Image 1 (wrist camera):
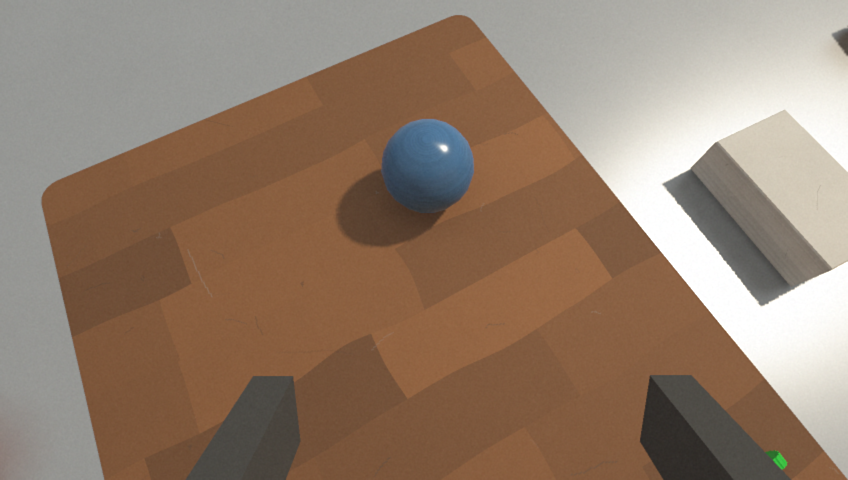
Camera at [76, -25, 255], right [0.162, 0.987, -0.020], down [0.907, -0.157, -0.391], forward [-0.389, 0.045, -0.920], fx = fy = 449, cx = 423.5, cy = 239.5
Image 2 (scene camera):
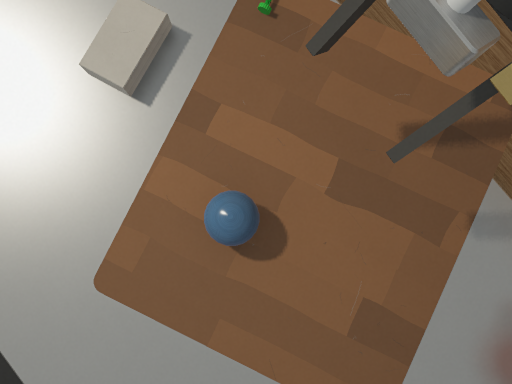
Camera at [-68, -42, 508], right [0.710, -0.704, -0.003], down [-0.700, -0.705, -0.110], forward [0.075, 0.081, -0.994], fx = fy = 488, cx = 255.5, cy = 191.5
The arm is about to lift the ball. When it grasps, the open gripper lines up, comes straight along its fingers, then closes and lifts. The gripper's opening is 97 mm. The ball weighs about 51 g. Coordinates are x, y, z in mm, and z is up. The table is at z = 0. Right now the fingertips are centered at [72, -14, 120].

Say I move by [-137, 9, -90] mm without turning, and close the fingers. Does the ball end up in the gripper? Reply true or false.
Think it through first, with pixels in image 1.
Open fingertips: [342, 166] and [508, 164]
Their height above the table: 31 mm
Way in: clear.
The fingers overlap it by 24 mm from their tips.
Width at the pads: 53 mm
Once gripped, the pads press on it about 15° from head-on.
Weight: about 51 g
Center of mass: [427, 166]
The pads can hold that.
Answer: true
